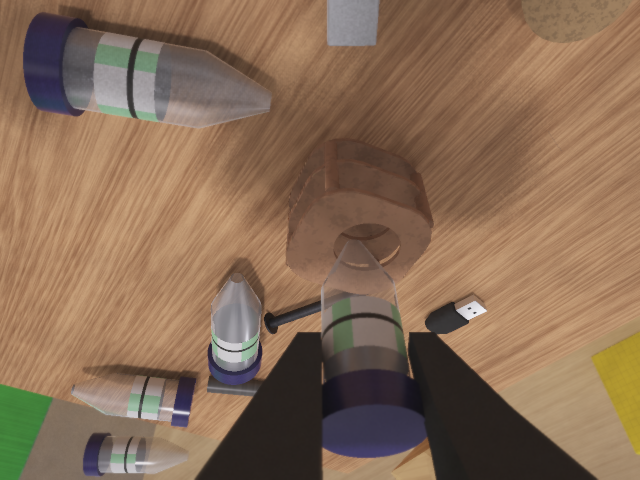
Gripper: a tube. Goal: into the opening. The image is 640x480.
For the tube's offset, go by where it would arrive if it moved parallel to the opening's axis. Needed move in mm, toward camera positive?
-5.9 mm
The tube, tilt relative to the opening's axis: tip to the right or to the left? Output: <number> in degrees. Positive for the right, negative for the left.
-0.6
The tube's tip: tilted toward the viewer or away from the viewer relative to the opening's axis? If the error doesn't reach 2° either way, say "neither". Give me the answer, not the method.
neither
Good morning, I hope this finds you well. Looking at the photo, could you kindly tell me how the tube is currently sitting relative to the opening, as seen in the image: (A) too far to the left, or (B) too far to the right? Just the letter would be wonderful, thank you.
A
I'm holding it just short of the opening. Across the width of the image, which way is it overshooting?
To the left.
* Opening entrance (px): (366, 248)
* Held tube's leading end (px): (353, 245)
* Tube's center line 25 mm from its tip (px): (358, 297)
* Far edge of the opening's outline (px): (368, 270)
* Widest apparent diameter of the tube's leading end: 17 px
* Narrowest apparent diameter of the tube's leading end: 12 px
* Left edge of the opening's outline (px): (333, 251)
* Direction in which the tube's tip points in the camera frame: [-0.01, -0.68, 0.73]
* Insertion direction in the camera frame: [-0.01, -0.70, 0.72]
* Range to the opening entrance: 18.5 cm
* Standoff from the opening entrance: 3.7 mm
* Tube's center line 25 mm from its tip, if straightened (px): (358, 298)
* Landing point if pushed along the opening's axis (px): (353, 238)
